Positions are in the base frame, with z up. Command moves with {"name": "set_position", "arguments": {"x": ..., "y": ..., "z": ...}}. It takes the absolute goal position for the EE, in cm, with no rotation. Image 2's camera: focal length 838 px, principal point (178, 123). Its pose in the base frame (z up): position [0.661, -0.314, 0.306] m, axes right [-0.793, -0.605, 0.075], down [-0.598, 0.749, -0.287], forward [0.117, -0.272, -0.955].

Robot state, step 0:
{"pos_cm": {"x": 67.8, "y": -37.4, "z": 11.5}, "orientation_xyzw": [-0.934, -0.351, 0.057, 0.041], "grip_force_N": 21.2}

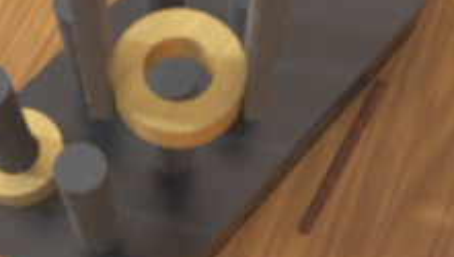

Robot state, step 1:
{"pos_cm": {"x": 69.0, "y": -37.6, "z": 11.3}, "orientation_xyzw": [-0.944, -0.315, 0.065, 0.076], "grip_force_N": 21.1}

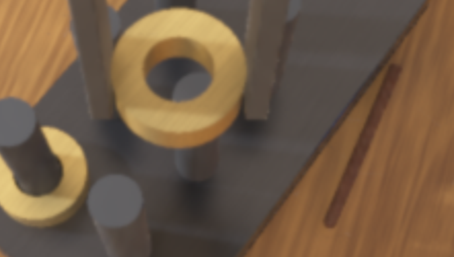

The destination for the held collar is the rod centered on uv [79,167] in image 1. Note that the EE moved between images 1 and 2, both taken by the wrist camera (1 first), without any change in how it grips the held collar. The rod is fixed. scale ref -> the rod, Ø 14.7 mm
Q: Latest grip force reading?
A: 21.1 N
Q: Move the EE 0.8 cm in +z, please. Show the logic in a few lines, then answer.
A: Now at {"x": 69.0, "y": -37.6, "z": 11.3}
Move by {"x": 0.0, "y": 0.0, "z": 0.8}
x: 69.0 + 0.0 = 69.0
y: -37.6 + 0.0 = -37.6
z: 11.3 + 0.8 = 12.1
=> {"name": "set_position", "arguments": {"x": 69.0, "y": -37.6, "z": 12.1}}
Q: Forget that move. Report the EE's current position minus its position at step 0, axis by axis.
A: {"x": 1.2, "y": -0.2, "z": -0.2}
